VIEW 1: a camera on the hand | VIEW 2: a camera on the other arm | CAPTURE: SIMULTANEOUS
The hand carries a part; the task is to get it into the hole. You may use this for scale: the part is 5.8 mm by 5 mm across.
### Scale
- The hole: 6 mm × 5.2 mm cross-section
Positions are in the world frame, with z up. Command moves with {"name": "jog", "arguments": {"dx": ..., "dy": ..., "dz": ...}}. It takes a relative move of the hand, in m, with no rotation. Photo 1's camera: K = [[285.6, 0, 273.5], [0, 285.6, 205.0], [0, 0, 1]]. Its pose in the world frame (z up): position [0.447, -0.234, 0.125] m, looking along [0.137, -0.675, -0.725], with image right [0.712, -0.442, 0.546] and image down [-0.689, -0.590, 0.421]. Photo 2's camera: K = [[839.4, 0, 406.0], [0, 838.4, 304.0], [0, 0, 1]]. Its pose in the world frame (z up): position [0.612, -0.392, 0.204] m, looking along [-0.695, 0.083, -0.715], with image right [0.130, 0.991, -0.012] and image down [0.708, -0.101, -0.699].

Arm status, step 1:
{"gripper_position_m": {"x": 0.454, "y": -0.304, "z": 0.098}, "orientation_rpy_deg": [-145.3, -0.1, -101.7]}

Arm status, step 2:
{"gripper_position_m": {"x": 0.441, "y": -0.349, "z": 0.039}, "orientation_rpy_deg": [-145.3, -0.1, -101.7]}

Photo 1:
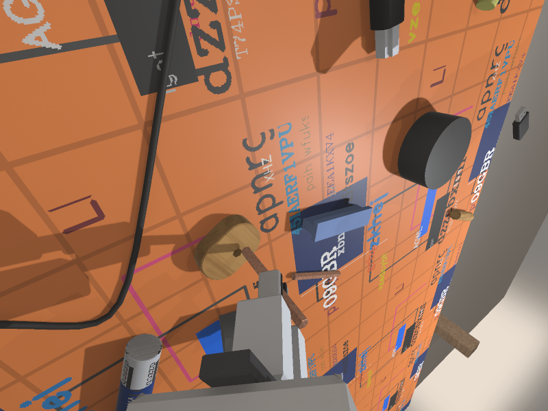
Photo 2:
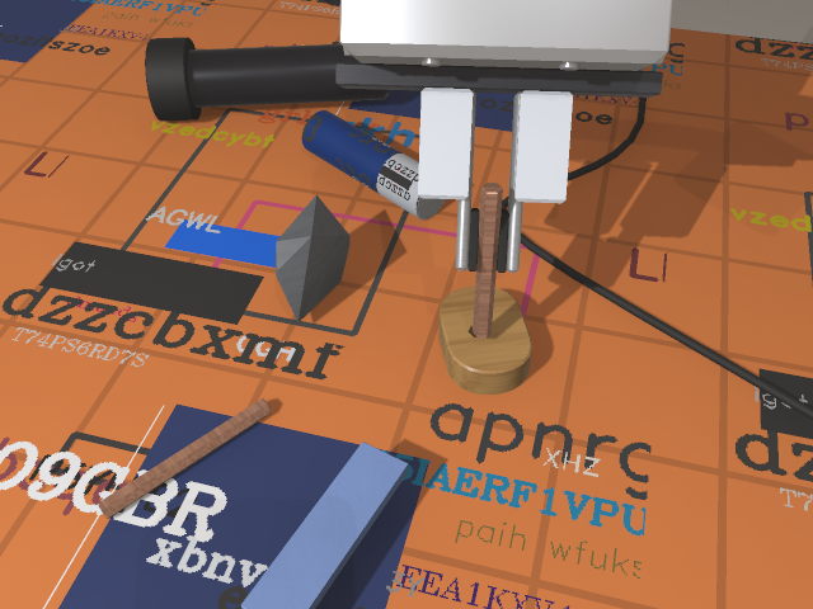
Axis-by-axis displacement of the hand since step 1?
{"x": -0.013, "y": -0.045, "z": -0.059}
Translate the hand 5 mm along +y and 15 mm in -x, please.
{"name": "jog", "arguments": {"dx": -0.015, "dy": 0.005, "dz": 0.000}}
